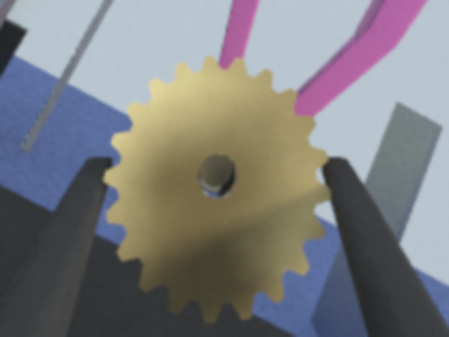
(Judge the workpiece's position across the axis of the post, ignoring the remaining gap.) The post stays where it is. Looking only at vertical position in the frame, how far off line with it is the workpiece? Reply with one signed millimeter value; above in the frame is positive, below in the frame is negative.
-2 mm
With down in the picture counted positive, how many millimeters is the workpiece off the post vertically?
2 mm
